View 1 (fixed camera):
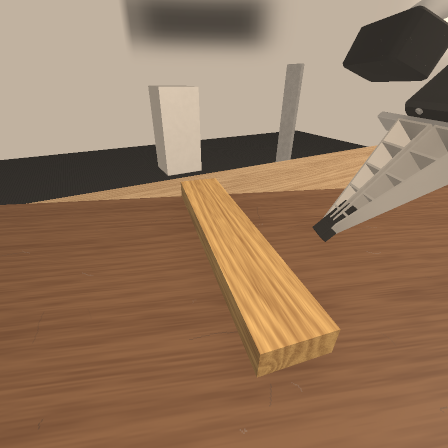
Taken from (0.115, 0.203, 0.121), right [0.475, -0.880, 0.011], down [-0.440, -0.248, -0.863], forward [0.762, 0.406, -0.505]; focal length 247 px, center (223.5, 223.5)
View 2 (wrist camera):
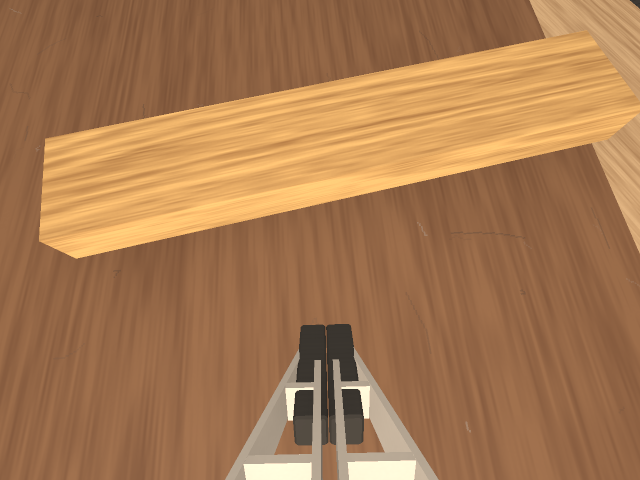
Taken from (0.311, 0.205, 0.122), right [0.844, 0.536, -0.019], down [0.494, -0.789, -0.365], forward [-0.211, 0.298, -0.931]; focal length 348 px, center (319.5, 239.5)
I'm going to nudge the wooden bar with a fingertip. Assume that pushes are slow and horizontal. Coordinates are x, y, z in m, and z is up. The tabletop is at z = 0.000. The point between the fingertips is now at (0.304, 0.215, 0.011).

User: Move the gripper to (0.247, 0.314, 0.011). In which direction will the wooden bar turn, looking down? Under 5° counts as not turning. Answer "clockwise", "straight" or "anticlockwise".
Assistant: clockwise

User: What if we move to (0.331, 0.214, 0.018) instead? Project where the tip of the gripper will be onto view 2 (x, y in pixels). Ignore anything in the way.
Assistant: (405, 387)

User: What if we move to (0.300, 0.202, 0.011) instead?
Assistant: (290, 363)
